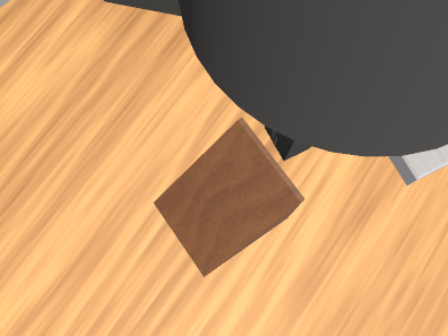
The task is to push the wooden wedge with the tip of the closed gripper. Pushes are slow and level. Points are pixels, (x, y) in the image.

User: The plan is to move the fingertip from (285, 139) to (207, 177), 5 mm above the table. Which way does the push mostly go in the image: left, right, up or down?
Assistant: left

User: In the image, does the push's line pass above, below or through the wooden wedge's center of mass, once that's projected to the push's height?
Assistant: Above it

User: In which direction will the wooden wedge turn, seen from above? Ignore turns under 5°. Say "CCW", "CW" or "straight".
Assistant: CCW
